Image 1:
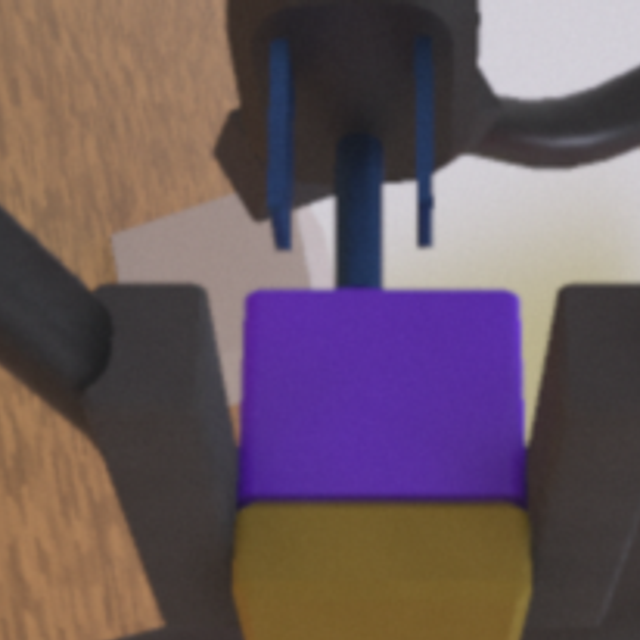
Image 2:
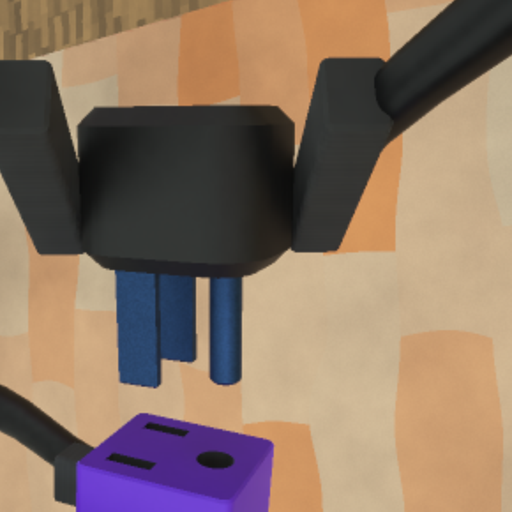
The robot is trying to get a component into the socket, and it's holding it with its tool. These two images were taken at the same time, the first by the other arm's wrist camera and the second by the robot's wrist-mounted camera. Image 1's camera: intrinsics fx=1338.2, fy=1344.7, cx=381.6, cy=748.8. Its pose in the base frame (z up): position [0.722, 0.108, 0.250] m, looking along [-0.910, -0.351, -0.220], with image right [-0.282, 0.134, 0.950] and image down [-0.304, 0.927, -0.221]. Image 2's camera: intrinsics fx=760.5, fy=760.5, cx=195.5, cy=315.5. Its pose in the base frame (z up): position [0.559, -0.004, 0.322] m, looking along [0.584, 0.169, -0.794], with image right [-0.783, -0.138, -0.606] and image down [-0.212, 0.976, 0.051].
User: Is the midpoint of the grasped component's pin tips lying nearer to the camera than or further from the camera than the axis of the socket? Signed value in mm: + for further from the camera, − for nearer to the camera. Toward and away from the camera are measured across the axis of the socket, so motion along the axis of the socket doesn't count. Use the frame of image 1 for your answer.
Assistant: +0.1
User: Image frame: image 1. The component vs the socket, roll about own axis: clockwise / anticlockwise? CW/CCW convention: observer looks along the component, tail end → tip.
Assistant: Clockwise
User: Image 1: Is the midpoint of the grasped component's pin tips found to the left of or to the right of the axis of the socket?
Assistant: Left
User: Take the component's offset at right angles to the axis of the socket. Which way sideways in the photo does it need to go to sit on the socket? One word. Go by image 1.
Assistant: right
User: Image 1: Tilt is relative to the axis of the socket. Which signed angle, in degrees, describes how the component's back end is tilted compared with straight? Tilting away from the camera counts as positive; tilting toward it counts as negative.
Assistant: -4°
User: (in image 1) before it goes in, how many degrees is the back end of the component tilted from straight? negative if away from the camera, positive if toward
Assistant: +4°
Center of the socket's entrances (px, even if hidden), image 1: (382, 375)
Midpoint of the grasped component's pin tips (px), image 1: (355, 266)
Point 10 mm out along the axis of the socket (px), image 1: (382, 280)
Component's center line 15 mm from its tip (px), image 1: (356, 125)
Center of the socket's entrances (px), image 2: (179, 451)
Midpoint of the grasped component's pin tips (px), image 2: (189, 376)
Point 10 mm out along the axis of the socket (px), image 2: (182, 390)
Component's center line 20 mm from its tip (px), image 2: (188, 246)
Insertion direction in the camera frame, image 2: [-0.05, 0.96, 0.28]
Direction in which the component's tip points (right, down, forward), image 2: [0.01, 0.97, 0.25]
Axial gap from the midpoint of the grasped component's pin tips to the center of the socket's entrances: 11.5 mm
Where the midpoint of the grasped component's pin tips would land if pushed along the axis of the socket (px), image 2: (186, 445)
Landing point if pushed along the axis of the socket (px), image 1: (354, 376)
